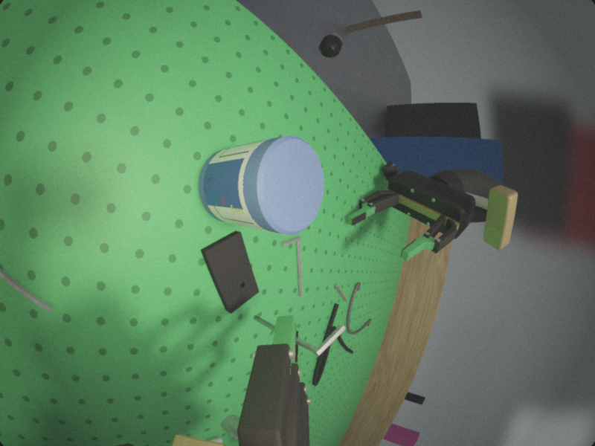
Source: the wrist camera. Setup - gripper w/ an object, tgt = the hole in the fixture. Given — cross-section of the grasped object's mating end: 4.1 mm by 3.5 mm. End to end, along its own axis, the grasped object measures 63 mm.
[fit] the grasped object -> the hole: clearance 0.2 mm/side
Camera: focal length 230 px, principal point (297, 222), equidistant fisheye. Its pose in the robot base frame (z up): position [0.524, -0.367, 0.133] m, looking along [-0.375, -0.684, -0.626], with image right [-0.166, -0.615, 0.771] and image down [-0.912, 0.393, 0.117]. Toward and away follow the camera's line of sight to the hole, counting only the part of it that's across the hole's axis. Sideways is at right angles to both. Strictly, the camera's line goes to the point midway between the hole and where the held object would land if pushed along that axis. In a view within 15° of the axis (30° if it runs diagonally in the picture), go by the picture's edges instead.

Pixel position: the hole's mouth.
(242, 285)

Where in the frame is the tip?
(255, 317)

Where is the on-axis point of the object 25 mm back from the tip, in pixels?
(276, 329)

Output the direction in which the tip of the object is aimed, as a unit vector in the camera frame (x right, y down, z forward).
[-0.67, 0.00, 0.74]

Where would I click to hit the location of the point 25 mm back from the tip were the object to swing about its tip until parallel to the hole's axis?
(281, 331)

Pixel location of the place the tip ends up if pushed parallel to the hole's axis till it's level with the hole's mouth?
(244, 310)

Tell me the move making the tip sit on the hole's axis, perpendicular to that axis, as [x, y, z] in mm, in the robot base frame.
[19.9, -6.7, 0.0]

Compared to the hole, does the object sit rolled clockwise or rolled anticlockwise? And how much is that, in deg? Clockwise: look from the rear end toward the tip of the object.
Can't tell exactly from this view: somewhere between 29° clockwise and 27° anticlockwise. A closer look or another angle would help.

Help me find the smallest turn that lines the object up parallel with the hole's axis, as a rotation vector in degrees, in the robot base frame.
[6, -10, 0]

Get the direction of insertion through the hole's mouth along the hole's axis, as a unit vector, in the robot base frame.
[0.00, 0.00, -1.00]

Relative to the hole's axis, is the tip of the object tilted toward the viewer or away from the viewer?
Away

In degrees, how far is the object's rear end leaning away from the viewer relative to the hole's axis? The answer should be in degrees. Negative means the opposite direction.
-11

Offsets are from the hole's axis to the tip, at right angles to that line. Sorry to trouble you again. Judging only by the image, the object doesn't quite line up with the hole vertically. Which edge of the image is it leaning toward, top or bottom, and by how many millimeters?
Bottom, 16 mm

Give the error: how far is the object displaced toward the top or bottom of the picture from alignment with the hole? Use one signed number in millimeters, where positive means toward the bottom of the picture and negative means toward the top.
+16 mm

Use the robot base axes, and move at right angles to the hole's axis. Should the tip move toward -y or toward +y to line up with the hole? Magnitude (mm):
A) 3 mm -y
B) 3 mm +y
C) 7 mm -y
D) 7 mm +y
C

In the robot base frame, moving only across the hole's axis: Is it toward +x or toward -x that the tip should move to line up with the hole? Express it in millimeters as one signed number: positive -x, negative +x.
-20

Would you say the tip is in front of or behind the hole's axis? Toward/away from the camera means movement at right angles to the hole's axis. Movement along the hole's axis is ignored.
Behind

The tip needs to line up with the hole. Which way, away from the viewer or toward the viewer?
Toward
